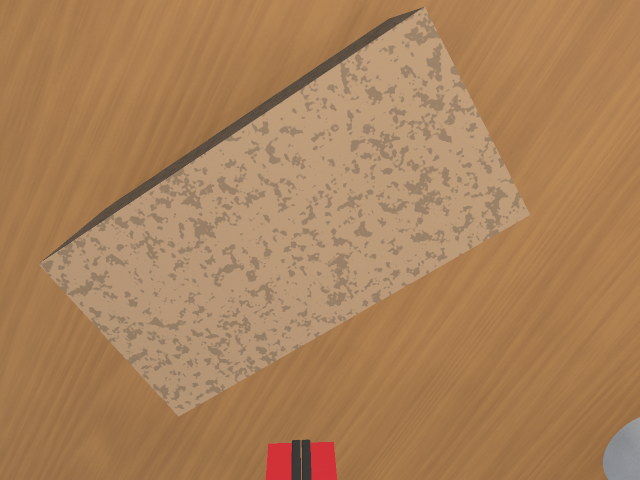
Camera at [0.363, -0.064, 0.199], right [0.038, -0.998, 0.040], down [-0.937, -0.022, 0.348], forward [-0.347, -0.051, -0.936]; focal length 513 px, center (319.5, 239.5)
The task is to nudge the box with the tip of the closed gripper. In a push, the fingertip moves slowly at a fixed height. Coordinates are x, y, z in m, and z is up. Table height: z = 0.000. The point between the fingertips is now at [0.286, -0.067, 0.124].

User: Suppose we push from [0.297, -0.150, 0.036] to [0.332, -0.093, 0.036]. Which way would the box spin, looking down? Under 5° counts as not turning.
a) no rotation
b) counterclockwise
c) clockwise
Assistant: b
